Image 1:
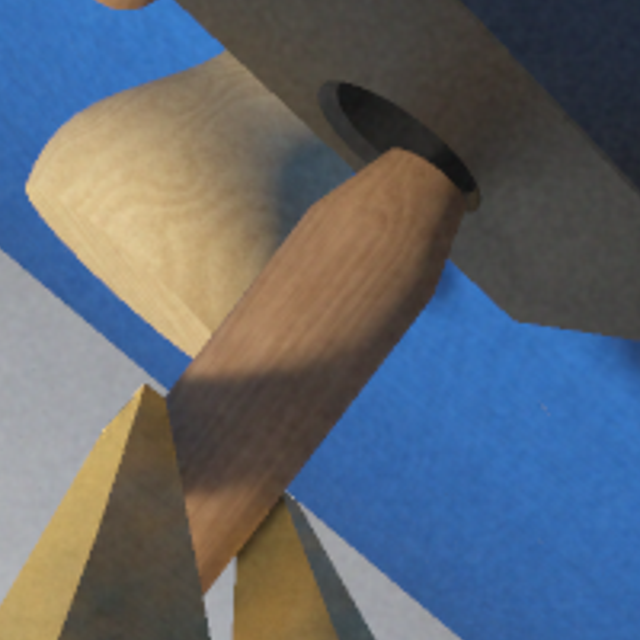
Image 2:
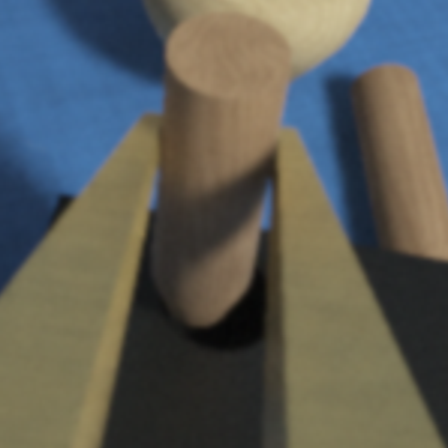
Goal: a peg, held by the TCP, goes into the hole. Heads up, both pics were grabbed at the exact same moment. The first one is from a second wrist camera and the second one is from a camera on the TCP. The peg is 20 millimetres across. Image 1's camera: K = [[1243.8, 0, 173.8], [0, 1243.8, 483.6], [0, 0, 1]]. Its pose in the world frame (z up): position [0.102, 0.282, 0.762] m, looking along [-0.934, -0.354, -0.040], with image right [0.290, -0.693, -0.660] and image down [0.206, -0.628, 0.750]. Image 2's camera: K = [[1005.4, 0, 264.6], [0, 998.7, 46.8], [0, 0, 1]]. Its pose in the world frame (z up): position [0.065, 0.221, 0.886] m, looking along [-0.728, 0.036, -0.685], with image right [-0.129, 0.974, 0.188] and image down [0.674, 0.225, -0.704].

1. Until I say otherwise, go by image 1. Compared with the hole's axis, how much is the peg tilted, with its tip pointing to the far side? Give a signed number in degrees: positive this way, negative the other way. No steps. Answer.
0.2
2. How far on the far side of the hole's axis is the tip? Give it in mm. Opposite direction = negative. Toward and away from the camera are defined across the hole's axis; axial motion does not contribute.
-0.6
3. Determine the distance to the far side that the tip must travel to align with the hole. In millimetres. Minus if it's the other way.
0.6
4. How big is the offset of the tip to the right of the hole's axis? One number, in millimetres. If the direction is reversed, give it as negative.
5.5
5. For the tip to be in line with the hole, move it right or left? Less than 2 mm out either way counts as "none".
left
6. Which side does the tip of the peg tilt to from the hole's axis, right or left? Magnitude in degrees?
right, 0.6°
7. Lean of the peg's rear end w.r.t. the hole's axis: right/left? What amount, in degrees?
left, 0.6°
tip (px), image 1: (426, 181)
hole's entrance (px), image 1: (397, 149)
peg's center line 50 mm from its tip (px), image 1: (194, 483)
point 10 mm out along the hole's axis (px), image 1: (352, 210)
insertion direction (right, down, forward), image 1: [0.60, -0.80, 0.01]
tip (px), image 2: (197, 298)
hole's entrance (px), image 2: (222, 295)
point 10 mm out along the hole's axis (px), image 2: (226, 268)
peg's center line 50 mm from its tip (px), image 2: (218, 141)
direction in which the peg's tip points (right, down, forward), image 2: [-0.12, 0.72, 0.69]
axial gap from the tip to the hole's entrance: 1.2 mm
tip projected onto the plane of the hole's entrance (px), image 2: (196, 302)
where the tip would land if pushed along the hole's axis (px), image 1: (432, 173)
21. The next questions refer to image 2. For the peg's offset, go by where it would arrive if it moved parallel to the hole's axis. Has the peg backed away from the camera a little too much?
No
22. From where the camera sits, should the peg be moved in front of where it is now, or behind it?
behind
